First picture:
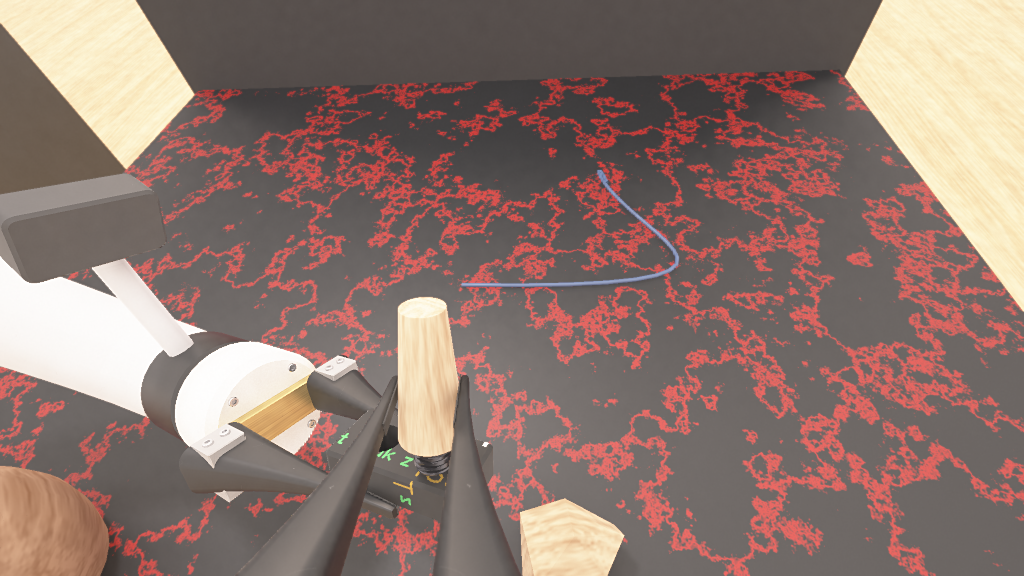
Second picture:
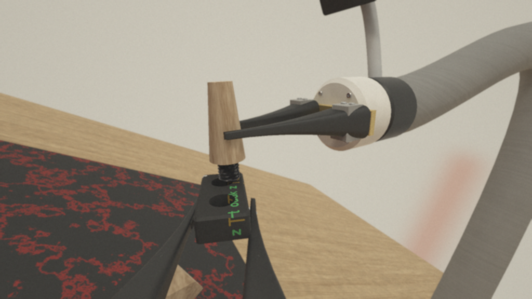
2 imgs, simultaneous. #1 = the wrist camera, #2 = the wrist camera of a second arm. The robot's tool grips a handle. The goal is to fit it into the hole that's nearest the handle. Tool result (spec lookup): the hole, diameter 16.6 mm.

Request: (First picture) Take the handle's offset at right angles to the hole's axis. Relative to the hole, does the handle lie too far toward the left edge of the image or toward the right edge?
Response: It lies too far toward the left edge.

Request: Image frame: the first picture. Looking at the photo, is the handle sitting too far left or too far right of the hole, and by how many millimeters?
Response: Too far left, 2 mm

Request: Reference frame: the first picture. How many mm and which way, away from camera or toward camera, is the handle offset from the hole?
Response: 5 mm toward the camera.
